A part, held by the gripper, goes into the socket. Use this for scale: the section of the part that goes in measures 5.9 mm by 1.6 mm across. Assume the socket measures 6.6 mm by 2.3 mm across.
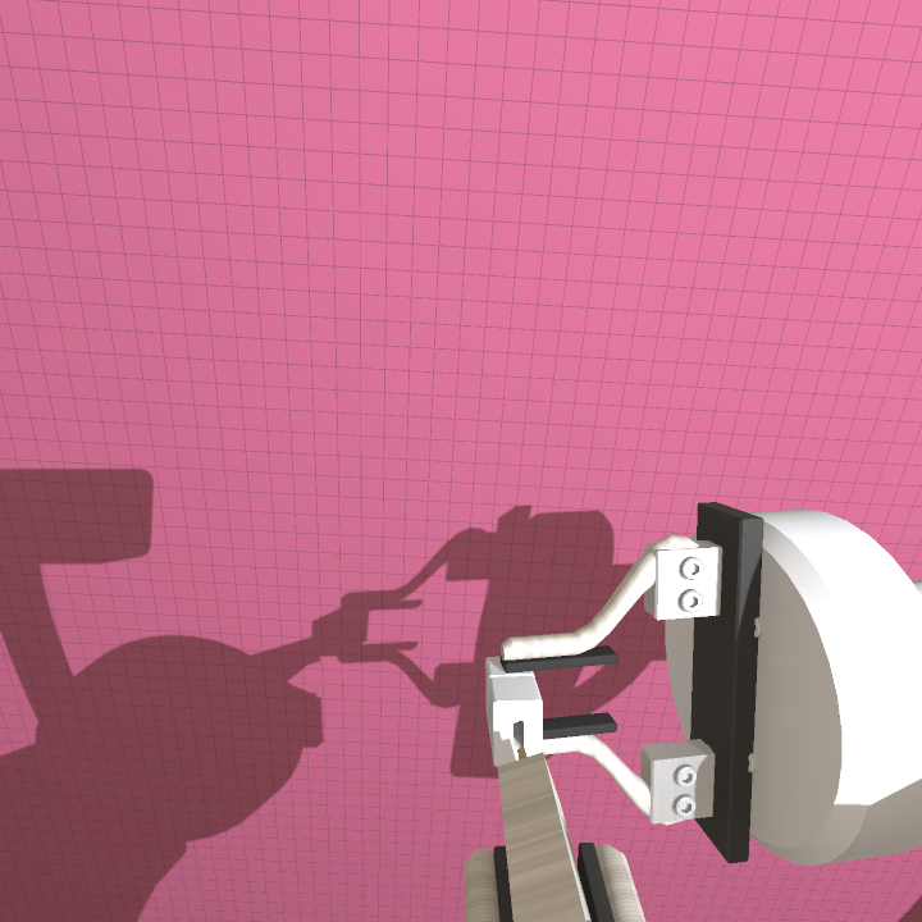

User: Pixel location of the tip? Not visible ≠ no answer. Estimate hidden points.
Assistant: (524,758)
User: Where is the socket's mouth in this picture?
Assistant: (518,734)
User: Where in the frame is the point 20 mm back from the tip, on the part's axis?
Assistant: (534,814)
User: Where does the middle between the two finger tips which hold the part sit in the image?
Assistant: (543,855)
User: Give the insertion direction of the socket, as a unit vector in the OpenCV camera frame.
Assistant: [-0.03, -0.13, 0.99]
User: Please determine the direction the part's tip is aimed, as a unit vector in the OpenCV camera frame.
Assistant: [0.01, -0.03, 1.00]
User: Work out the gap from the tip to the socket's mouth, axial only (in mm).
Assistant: 5.0
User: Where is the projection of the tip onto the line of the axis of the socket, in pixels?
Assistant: (521,748)
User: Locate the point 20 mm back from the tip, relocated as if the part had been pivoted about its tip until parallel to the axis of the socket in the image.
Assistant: (538,824)
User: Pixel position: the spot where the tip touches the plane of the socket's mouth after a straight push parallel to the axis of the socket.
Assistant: (521,744)
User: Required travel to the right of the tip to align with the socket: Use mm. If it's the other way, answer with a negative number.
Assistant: -0.1
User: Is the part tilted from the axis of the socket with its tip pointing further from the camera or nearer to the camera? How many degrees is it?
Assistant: 6 degrees further
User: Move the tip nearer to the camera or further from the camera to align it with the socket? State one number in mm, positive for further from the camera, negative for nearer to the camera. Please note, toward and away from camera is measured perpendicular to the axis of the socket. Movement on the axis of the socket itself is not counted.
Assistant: -2.4
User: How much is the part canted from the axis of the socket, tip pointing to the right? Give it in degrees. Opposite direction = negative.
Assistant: 1
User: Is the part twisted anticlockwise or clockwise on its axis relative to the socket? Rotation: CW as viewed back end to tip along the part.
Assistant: Anticlockwise
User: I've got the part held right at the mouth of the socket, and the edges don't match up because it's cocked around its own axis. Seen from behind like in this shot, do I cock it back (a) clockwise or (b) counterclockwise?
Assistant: a
